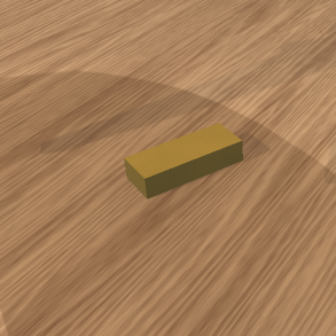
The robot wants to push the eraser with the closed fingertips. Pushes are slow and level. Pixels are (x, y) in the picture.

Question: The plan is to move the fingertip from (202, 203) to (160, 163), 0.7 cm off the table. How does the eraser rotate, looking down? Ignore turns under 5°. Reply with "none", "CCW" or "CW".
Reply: CW
